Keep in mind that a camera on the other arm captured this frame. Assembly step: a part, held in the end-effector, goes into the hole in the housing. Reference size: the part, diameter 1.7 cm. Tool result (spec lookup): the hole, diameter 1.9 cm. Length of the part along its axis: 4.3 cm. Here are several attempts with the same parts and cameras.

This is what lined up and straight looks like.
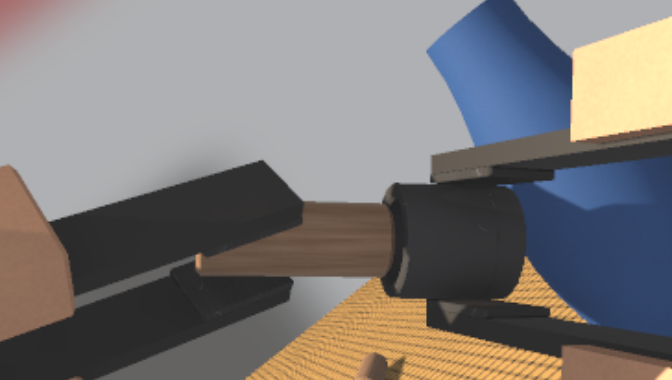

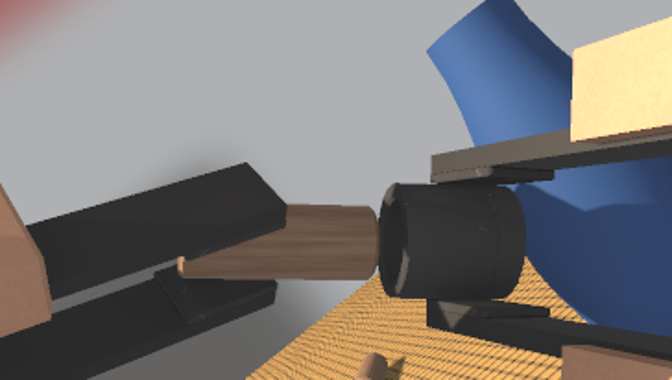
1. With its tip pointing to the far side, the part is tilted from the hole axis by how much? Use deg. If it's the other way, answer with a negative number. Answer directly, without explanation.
0.0

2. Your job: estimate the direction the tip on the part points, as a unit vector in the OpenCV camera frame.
[0.99, 0.01, 0.15]

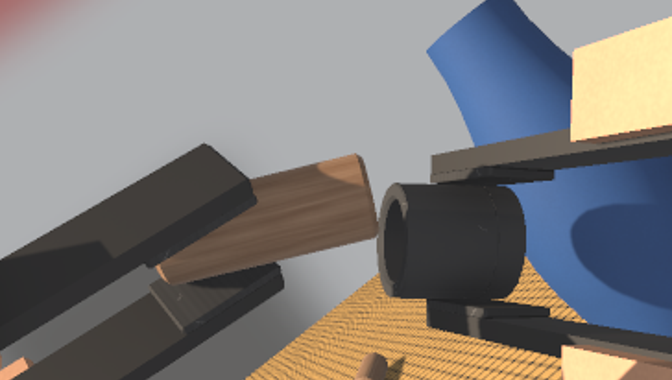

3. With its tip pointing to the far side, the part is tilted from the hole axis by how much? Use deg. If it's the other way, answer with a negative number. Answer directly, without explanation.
-11.9

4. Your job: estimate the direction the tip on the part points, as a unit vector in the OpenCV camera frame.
[0.97, -0.23, -0.07]

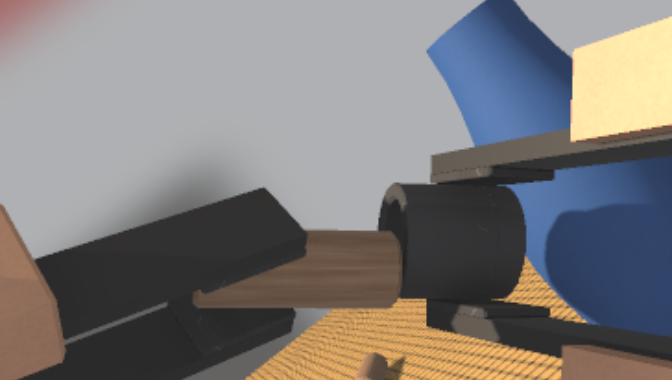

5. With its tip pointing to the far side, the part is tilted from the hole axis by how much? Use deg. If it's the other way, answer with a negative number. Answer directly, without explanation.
0.0

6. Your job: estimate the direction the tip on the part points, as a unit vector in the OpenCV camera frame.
[0.99, 0.01, 0.15]

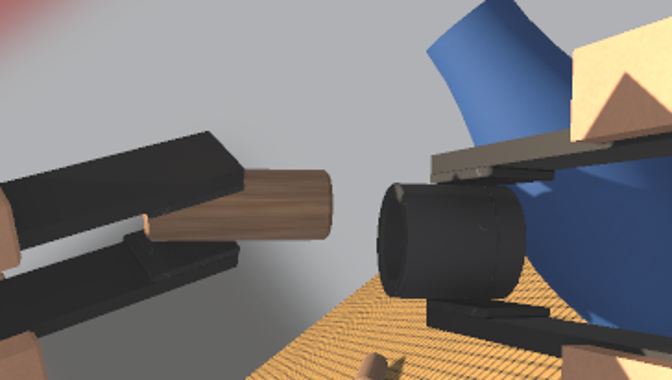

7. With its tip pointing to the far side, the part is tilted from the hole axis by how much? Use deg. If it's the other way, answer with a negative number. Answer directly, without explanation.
-1.5

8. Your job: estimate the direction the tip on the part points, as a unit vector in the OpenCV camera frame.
[0.99, -0.01, 0.13]

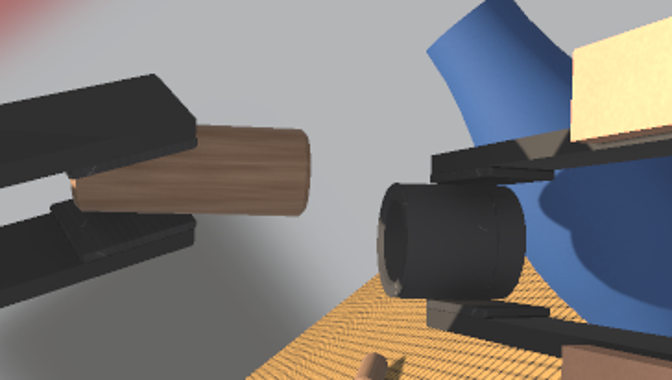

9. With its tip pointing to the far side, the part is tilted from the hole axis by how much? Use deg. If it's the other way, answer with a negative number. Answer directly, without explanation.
0.0

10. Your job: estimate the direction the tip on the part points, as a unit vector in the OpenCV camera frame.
[0.99, 0.01, 0.15]

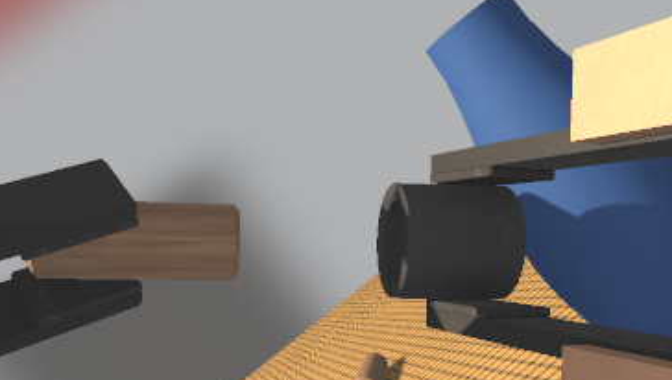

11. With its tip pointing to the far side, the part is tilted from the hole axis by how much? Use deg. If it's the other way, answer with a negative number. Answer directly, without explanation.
-0.6

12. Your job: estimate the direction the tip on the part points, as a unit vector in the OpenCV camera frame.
[0.99, 0.02, 0.14]

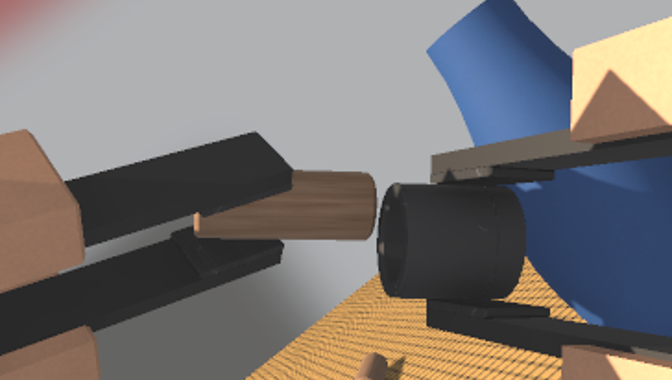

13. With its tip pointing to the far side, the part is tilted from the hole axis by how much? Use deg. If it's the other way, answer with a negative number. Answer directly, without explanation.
0.1

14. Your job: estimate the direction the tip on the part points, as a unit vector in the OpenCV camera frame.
[0.99, 0.01, 0.16]
